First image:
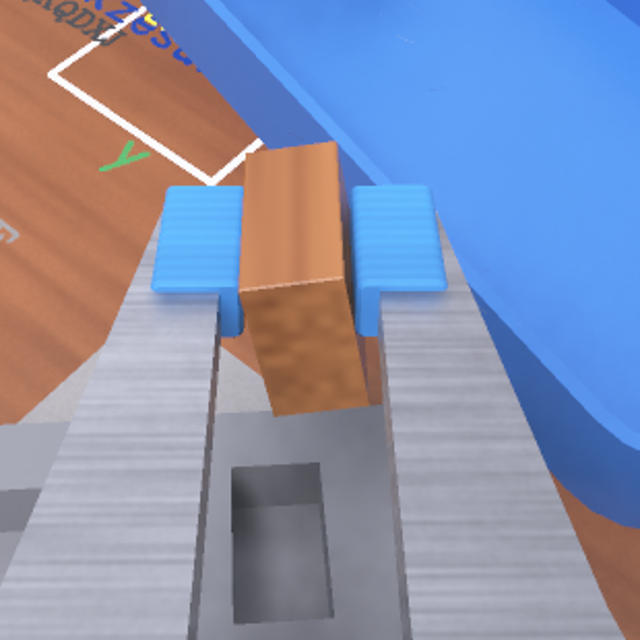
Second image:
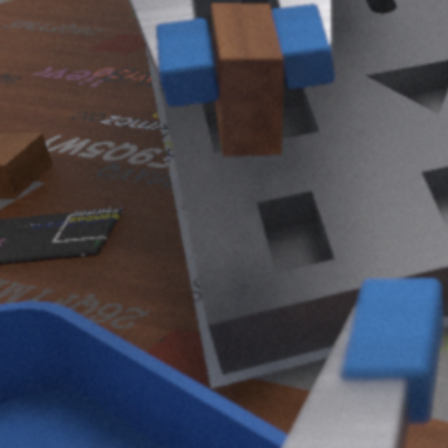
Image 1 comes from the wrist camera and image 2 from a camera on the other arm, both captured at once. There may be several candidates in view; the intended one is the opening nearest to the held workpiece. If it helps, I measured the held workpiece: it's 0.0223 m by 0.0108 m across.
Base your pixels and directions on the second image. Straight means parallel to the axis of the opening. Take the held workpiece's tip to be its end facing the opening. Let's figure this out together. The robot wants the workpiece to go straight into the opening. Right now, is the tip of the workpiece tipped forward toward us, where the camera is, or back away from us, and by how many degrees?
Forward toward us, 4 degrees.
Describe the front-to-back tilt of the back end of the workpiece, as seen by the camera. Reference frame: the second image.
Leaning away from the camera
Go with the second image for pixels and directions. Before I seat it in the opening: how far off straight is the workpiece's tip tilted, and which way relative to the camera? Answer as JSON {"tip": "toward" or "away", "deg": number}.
{"tip": "toward", "deg": 4}
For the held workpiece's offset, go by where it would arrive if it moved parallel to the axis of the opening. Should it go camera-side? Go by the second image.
No.
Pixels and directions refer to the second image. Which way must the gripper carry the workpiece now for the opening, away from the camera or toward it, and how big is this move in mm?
Away from the camera, 4 mm.
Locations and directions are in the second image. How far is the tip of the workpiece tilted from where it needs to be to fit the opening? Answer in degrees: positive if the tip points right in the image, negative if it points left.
-10°
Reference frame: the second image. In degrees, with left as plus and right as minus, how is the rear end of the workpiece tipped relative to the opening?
-10°
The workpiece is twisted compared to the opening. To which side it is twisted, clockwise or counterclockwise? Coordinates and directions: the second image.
Clockwise
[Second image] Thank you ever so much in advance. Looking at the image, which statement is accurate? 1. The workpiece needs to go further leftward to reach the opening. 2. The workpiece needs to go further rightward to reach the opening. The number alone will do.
2
